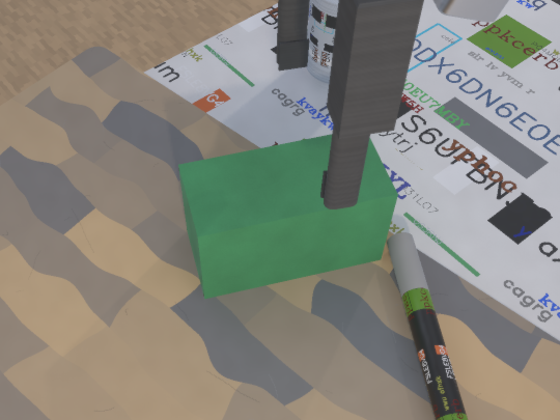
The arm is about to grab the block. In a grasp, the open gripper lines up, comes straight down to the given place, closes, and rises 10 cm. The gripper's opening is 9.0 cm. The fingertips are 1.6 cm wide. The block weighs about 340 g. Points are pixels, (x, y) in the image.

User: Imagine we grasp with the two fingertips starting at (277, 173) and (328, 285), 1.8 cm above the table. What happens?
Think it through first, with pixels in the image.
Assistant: Way in: clear.
The fingers overlap it by 4.6 cm from their tips.
Width at the pads: 5.3 cm
Once gripped, the pads press on it head-on.
Weight: about 340 g
Center of mass: (283, 214), 1.2 cm horizontally from the middle of where it's gripped
The pads can hold that.
Answer: It's held firmly, and lifts cleanly.
